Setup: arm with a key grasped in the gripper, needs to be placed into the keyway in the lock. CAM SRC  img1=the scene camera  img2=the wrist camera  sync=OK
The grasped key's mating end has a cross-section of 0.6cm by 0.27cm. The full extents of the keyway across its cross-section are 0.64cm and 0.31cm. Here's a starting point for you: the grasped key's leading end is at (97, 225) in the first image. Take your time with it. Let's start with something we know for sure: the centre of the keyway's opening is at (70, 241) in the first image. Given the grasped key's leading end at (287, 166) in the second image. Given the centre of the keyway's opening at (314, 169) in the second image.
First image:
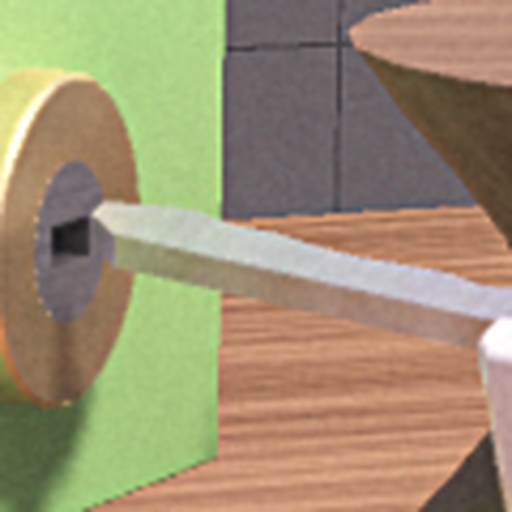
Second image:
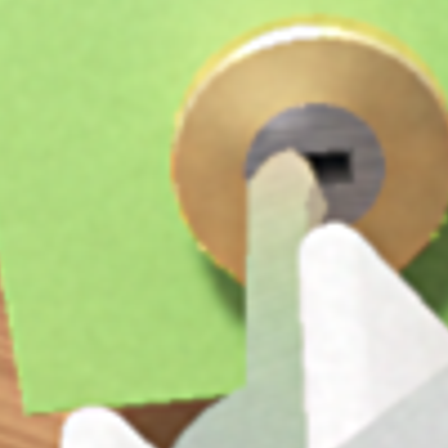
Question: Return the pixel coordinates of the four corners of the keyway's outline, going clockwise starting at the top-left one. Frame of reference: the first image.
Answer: (51, 226), (89, 214), (89, 256), (50, 269)

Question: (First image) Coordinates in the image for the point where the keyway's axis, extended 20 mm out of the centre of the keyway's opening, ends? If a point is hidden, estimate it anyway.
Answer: (314, 264)

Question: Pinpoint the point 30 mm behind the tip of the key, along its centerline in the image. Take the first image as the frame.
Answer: (465, 308)

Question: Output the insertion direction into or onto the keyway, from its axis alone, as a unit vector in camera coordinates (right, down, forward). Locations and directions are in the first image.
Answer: [-0.90, -0.15, 0.41]

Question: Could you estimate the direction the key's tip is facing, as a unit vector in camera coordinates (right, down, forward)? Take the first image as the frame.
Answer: [-0.89, -0.26, 0.37]

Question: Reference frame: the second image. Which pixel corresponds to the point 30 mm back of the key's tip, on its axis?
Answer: (291, 360)

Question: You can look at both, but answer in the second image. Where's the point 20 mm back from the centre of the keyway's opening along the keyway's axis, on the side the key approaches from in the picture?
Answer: (320, 263)

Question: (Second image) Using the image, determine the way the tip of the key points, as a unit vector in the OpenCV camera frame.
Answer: [0.03, -0.57, 0.82]

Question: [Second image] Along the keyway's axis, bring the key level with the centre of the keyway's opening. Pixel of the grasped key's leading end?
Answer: (287, 152)

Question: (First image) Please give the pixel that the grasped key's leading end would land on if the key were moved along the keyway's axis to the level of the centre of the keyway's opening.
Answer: (57, 221)

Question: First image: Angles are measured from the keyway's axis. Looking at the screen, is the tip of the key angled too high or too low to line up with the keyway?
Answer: Too high

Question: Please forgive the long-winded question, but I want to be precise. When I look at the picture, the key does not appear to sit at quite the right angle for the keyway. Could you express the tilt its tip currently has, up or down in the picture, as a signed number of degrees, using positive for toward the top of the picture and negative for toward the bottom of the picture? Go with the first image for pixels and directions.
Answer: +7°

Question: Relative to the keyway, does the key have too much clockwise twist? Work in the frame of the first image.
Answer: No.

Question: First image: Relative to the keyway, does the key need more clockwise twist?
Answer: Yes.

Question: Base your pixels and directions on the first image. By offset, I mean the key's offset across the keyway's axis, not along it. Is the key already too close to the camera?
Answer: Yes

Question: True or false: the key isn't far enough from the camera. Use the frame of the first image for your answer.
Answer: True

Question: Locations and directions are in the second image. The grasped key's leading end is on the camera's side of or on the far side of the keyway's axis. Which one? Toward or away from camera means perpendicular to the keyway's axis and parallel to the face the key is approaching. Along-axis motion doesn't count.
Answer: Camera's side

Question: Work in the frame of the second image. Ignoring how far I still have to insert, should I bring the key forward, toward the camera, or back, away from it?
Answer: I should bring it back.

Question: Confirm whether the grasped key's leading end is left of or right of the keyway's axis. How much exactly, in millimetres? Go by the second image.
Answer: Left, 2 mm
